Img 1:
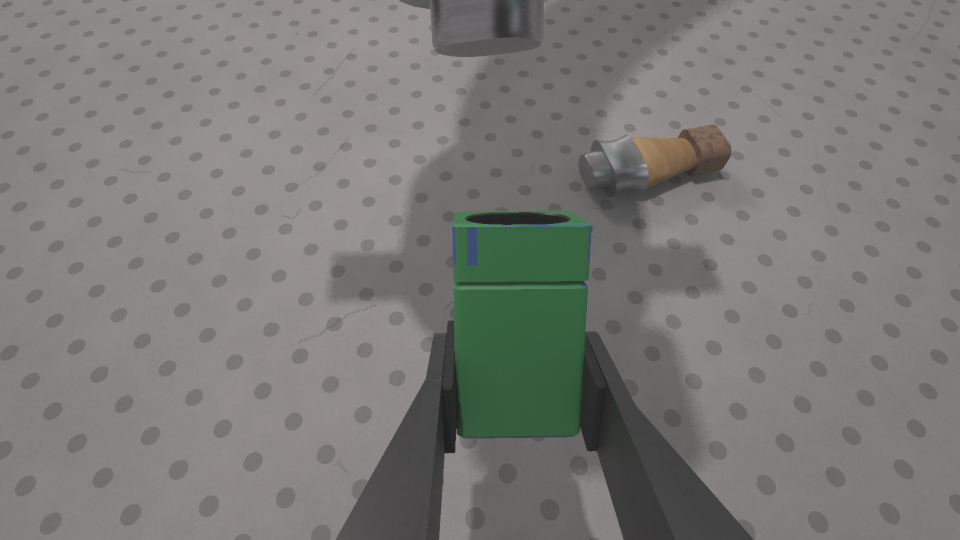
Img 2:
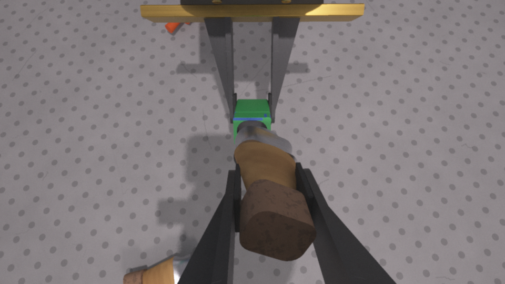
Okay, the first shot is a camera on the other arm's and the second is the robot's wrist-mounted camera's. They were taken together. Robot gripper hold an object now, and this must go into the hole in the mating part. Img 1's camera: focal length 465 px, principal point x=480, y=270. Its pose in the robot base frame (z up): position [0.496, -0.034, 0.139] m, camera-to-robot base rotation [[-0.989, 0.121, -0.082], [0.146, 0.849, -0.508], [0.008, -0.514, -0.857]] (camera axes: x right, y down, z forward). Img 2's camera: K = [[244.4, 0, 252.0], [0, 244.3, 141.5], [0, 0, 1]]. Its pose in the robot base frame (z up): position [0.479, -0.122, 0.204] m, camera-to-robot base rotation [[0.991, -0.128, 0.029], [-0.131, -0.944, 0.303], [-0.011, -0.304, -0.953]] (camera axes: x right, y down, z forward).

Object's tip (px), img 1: x=487, y=48
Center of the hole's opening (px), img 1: x=517, y=217
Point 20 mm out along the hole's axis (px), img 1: x=519, y=81
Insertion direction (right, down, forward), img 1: [0.00, 0.97, 0.26]
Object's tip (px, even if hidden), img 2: x=262, y=138
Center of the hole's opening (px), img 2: x=252, y=131
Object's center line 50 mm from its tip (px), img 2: x=275, y=222
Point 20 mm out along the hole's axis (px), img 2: x=251, y=148
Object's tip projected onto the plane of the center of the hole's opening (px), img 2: x=261, y=119
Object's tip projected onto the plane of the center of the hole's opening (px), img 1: x=487, y=225

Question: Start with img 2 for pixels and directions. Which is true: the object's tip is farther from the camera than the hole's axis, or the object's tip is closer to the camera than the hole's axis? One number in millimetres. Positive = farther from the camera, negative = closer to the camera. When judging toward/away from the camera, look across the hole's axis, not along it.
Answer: -6.6

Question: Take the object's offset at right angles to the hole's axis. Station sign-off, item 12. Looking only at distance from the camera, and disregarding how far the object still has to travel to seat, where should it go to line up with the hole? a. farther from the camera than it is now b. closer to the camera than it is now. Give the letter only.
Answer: a

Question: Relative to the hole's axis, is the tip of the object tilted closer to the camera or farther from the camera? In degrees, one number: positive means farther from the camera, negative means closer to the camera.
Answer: 0

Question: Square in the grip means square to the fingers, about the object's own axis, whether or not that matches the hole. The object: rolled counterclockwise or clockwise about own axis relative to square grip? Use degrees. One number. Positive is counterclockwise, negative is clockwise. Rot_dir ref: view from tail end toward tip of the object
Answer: -25

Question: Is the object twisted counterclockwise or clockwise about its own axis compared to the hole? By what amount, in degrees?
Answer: Clockwise, 25°

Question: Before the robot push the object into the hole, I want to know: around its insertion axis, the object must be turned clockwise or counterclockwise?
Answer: Counterclockwise

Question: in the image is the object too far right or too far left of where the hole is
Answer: too far right

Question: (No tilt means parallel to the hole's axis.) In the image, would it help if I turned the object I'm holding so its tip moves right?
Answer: Yes

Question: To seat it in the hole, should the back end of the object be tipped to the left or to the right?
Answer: left
